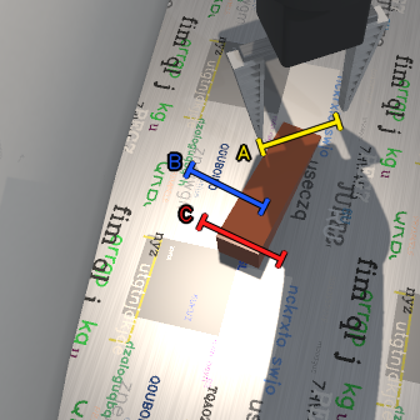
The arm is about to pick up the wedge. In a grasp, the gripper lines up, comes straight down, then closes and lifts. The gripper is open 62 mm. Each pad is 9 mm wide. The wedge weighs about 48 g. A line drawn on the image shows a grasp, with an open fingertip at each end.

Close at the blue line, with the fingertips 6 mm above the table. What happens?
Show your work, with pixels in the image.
Open fingertips: (189, 169) and (264, 206)
Way in: a finger hits the wedge at (265, 206).
Answer: A finger hits the wedge on the way in.
